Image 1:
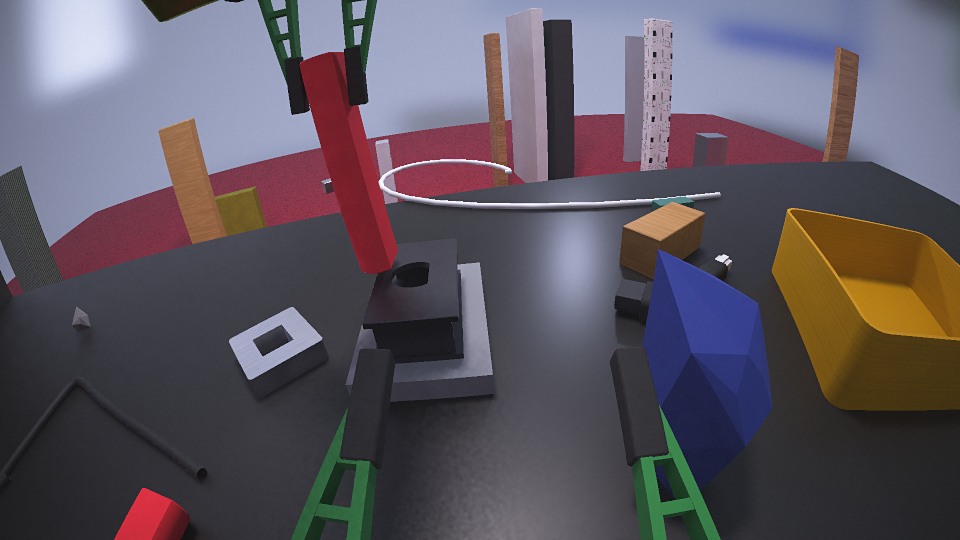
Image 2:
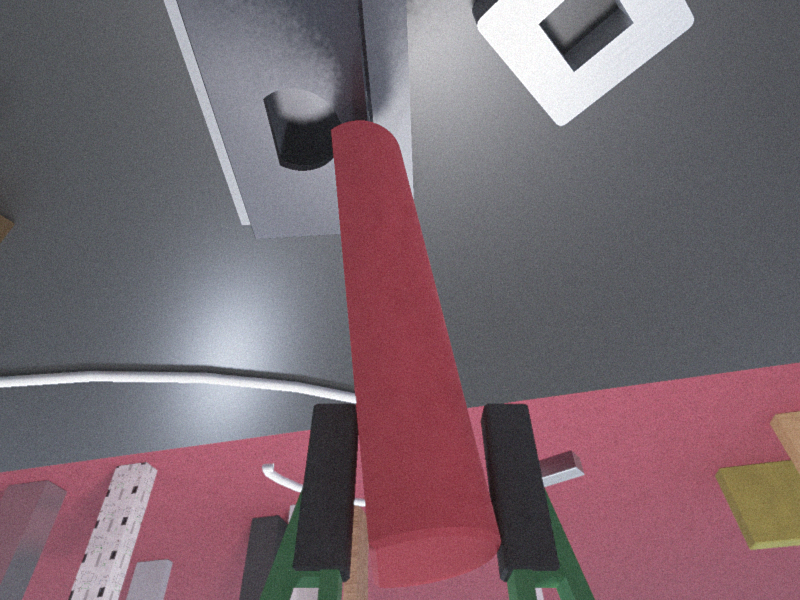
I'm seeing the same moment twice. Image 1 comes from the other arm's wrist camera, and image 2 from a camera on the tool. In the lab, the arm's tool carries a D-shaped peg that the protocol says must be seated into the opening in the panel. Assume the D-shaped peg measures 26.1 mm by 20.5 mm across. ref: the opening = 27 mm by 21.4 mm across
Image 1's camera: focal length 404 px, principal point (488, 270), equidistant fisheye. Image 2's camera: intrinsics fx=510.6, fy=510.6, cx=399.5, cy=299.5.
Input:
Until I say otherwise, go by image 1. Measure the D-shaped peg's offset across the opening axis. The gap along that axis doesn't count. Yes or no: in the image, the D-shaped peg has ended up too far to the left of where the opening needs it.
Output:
Yes
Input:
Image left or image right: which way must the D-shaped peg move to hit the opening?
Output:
Image right
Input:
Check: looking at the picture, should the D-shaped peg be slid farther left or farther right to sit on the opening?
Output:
Farther right
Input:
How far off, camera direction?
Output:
11 mm too far from the camera.
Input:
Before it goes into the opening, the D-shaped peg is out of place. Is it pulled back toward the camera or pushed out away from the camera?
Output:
Pushed out
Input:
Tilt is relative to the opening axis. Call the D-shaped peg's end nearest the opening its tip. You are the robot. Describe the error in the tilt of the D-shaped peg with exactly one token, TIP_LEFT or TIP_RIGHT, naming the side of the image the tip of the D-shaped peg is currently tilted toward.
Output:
TIP_RIGHT
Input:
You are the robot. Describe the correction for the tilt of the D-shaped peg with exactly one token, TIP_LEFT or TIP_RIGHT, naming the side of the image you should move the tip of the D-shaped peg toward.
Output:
TIP_LEFT
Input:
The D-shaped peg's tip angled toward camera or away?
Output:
toward
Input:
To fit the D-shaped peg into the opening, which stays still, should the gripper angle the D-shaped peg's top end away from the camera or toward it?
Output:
Angle the top end 2 degrees toward the camera.
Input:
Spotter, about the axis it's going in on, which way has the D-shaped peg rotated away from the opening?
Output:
Clockwise
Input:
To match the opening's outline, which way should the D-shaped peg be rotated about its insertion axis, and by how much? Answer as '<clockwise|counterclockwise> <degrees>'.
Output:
counterclockwise 3
